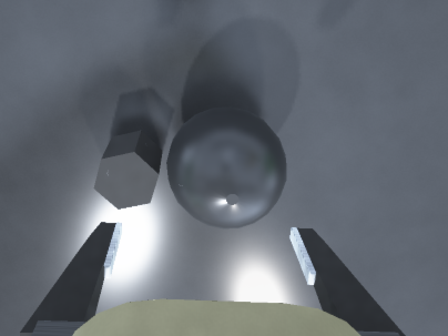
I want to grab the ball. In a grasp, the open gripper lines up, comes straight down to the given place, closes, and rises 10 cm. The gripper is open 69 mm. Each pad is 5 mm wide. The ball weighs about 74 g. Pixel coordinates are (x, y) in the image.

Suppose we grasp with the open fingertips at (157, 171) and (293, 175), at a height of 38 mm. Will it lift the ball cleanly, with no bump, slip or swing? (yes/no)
yes
